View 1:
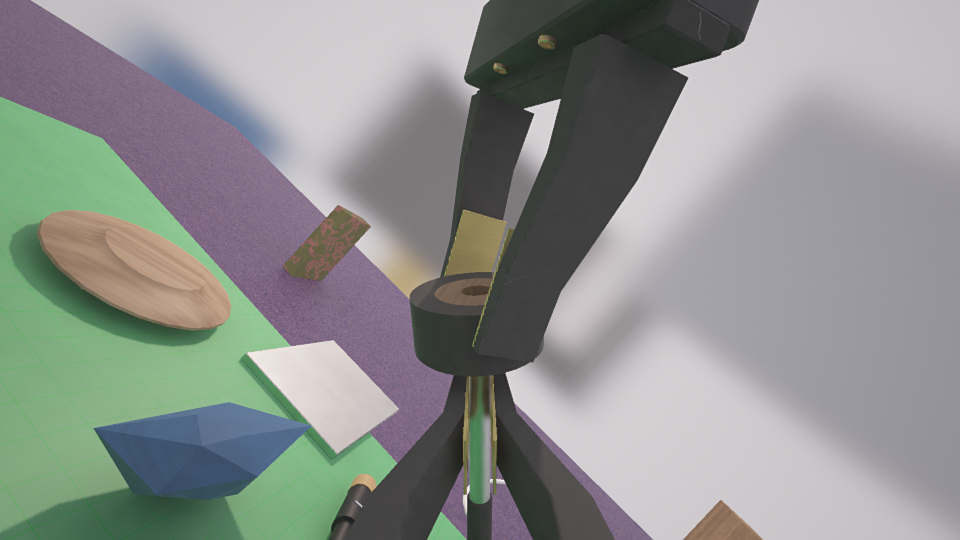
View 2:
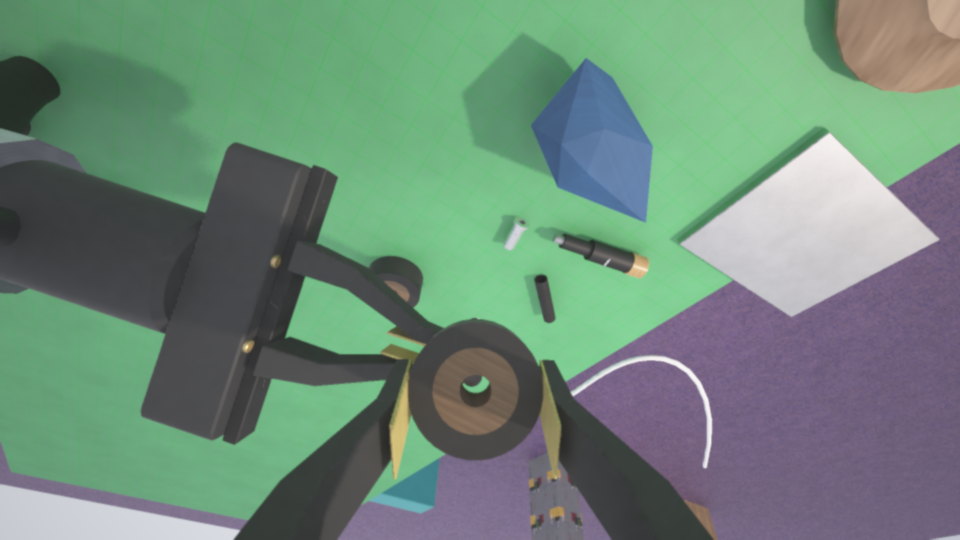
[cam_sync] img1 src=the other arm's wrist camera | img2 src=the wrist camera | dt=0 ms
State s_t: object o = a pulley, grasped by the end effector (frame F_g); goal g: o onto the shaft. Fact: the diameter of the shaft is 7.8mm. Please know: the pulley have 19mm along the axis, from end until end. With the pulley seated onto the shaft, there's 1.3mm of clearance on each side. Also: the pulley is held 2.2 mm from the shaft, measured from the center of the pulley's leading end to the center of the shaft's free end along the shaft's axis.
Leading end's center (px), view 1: (479, 344)
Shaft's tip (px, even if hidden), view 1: (480, 352)
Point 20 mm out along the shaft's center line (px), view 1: (480, 296)
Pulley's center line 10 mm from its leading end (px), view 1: (477, 317)
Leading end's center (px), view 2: (475, 378)
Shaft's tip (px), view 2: (471, 376)
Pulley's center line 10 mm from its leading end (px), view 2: (475, 384)
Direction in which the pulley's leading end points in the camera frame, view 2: [-0.01, 0.05, 1.00]
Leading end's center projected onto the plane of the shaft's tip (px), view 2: (475, 376)
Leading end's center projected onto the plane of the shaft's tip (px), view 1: (479, 350)
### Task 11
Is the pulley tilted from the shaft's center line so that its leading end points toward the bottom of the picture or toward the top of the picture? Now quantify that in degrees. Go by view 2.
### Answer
3° down
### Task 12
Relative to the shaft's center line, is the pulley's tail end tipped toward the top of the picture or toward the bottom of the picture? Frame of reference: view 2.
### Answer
Up
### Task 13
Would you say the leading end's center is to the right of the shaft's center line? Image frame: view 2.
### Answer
Yes
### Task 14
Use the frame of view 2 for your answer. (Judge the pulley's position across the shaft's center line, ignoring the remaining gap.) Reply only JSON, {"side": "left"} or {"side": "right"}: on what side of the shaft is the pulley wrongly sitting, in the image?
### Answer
{"side": "right"}
